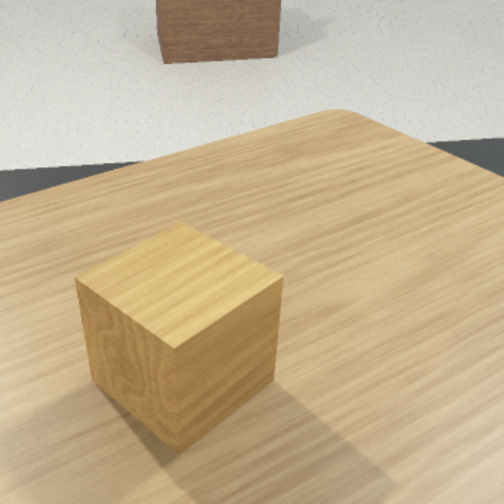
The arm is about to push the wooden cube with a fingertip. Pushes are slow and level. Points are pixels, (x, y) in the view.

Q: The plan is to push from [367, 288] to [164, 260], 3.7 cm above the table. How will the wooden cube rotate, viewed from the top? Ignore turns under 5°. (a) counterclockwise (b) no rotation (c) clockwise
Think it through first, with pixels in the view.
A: In the view, it goes mostly left.
The center of mass is at [180, 332]. Projected to the push's height, it's at [179, 299].
The push's line passes above the center of mass.
Pushing left, above the center of mass, turns it counterclockwise.
Answer: a
